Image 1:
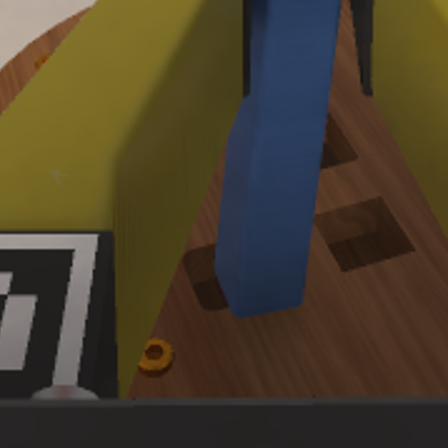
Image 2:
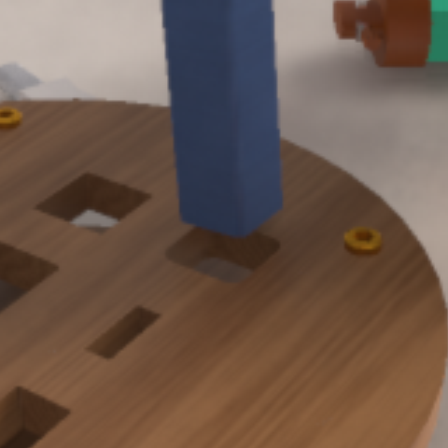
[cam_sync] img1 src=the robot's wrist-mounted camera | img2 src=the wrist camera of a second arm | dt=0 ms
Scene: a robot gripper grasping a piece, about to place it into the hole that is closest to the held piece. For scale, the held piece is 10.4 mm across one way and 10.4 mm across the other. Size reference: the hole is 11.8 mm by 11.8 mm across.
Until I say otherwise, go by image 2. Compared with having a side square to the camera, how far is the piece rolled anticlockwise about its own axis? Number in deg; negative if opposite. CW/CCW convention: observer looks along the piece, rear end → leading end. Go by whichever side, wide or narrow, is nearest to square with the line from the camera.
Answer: -36.0
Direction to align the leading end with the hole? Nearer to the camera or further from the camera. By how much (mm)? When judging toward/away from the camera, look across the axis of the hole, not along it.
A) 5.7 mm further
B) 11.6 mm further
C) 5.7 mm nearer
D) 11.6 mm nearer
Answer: C
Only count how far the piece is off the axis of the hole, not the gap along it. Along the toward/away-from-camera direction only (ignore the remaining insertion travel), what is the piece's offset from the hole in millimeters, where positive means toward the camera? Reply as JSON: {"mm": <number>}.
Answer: {"mm": -5.7}
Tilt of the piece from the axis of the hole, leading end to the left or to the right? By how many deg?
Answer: right, 4.4°
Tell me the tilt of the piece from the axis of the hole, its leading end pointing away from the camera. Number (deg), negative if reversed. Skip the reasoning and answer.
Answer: -3.5
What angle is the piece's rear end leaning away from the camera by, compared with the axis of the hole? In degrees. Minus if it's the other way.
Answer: 3.5
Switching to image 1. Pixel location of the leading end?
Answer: (257, 283)
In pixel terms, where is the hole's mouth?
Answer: (230, 271)
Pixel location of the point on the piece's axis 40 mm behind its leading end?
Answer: (287, 31)
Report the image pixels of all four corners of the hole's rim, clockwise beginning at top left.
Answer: (178, 253), (254, 231), (283, 290), (204, 314)
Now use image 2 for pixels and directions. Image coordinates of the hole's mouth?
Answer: (222, 249)
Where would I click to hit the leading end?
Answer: (231, 212)
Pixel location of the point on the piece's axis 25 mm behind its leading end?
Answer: (219, 31)
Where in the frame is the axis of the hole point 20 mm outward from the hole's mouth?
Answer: (224, 108)
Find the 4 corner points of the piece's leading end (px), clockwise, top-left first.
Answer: (176, 220), (221, 187), (286, 204), (242, 239)
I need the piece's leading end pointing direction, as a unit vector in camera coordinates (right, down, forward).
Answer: [0.06, 0.84, 0.54]
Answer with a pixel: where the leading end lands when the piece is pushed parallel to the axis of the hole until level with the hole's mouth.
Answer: (231, 225)
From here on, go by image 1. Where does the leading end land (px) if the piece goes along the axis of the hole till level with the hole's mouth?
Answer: (257, 295)
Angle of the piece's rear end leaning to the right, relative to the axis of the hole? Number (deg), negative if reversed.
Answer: 5.4
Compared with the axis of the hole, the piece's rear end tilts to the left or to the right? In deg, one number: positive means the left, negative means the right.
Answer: -5.4
